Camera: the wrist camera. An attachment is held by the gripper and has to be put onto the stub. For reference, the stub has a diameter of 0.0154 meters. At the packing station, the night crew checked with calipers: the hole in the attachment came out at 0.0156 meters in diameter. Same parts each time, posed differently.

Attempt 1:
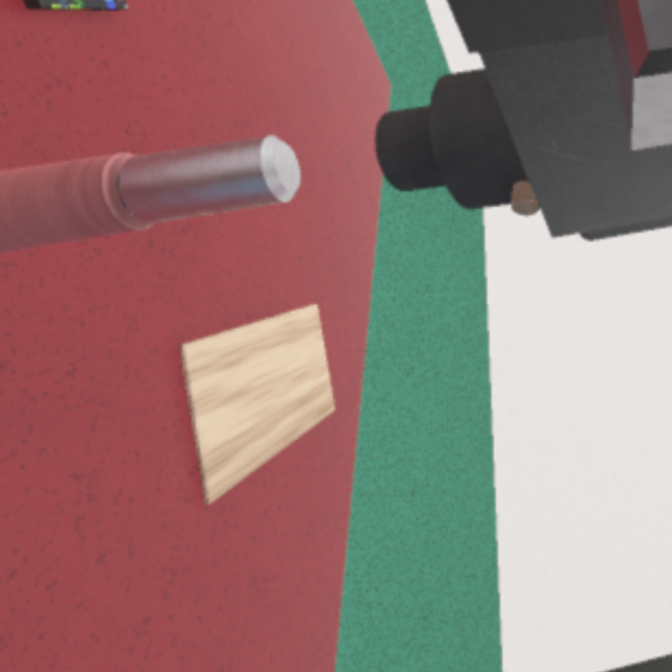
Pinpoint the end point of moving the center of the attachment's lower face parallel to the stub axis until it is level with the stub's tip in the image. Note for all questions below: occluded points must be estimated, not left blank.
(296, 167)

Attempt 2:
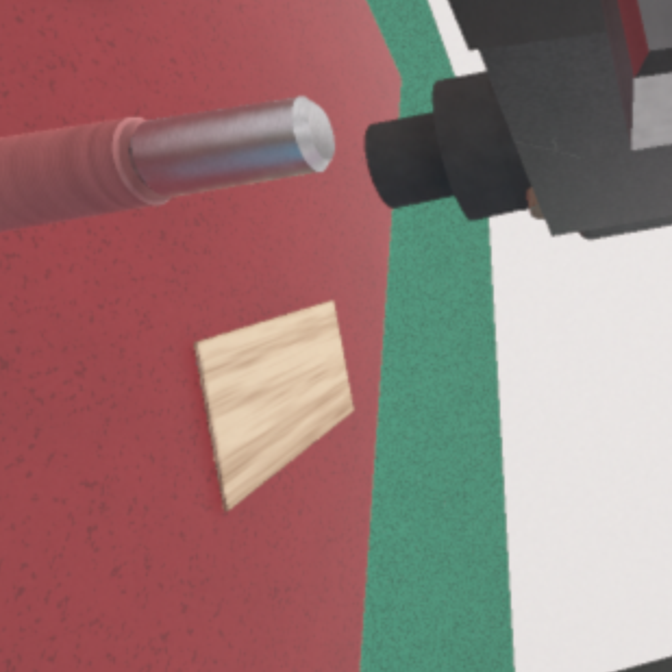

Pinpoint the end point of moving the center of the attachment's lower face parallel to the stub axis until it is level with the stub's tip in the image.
(352, 172)

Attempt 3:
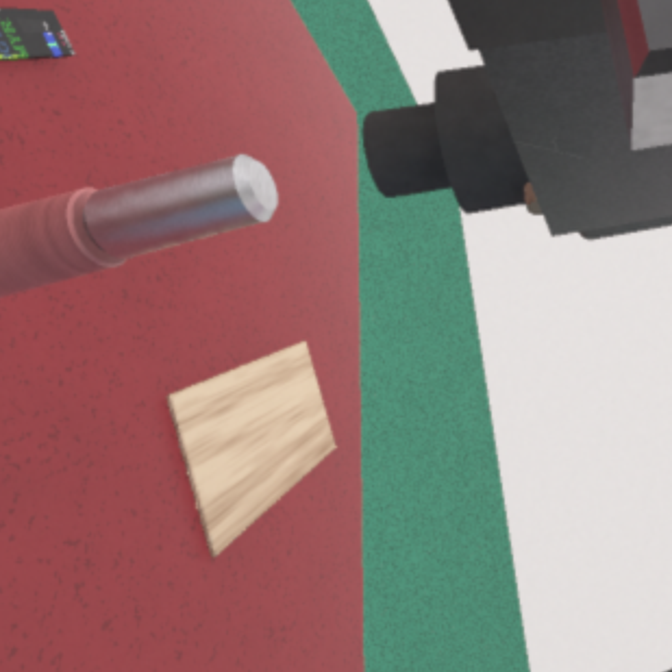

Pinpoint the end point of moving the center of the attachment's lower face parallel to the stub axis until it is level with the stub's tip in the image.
(256, 187)

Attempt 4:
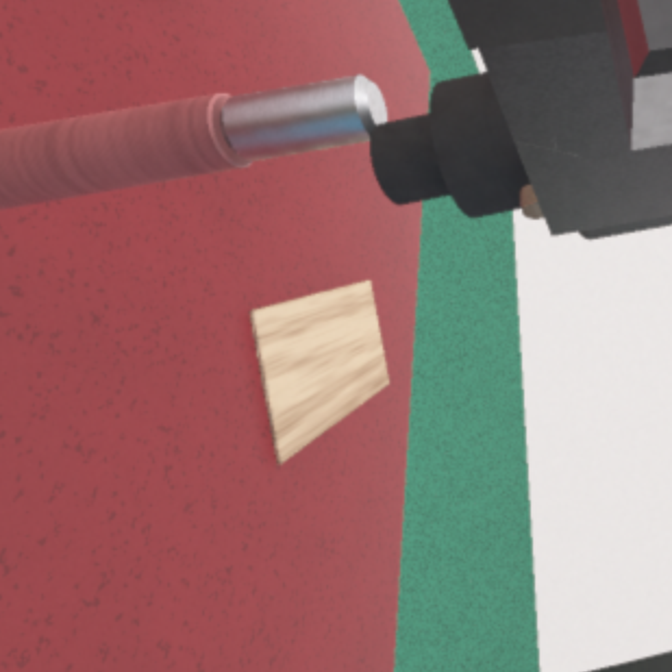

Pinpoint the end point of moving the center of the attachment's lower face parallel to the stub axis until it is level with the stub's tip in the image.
(386, 165)

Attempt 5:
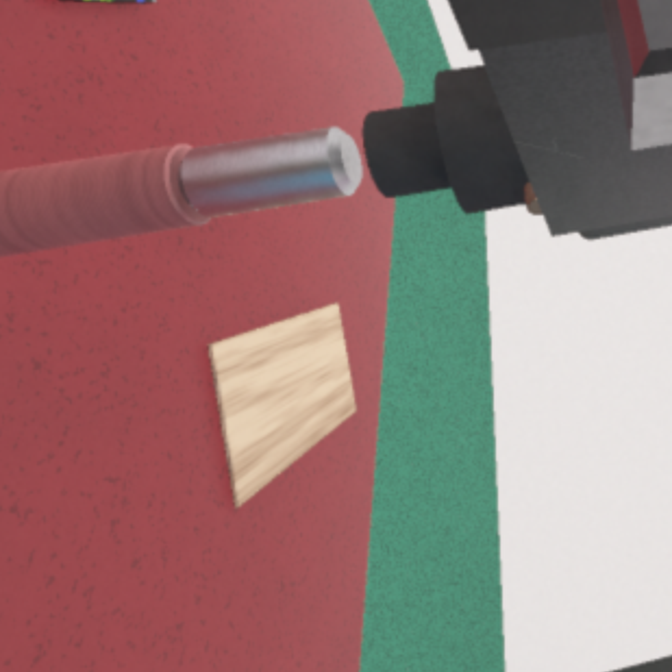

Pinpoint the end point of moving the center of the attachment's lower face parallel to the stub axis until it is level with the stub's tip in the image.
(351, 159)

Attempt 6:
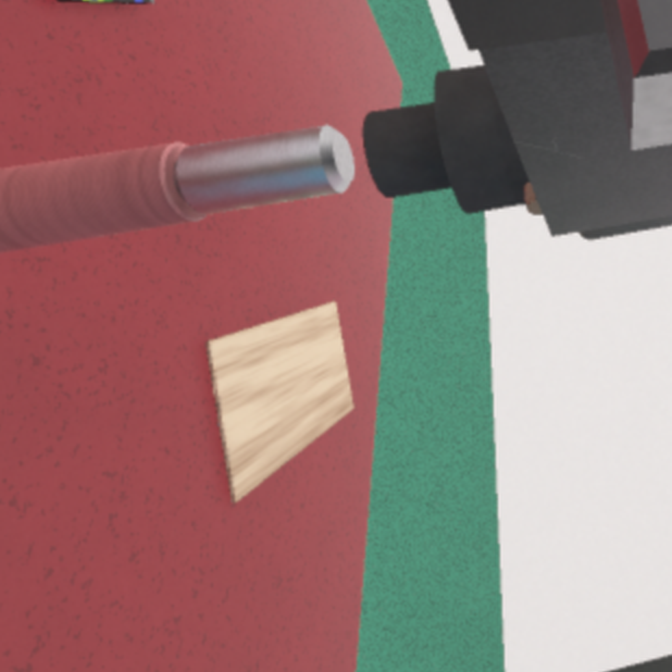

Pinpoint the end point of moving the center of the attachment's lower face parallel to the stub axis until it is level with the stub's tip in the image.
(339, 161)

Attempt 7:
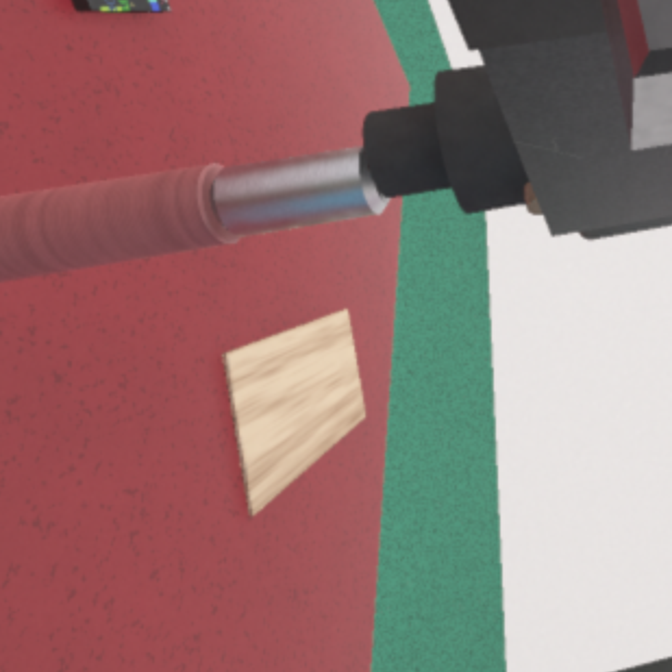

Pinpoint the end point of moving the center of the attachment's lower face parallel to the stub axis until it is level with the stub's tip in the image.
(378, 155)

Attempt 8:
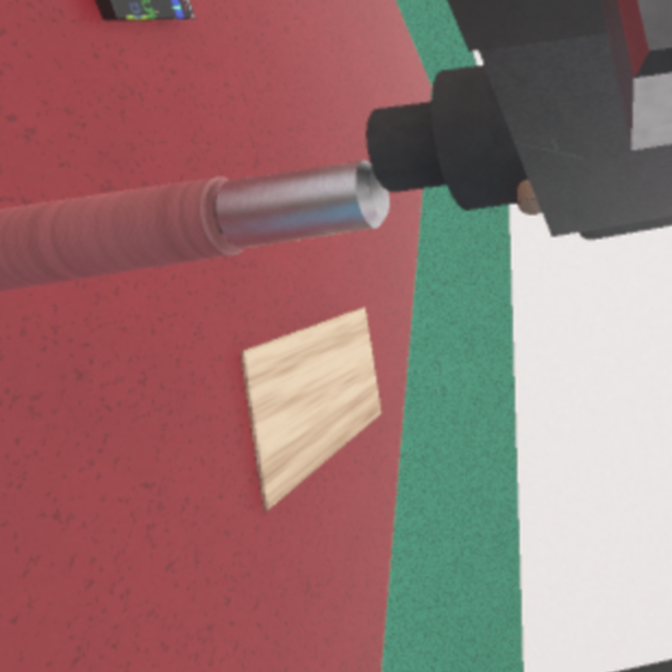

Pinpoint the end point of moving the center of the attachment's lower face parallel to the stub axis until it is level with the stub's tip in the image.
(377, 152)
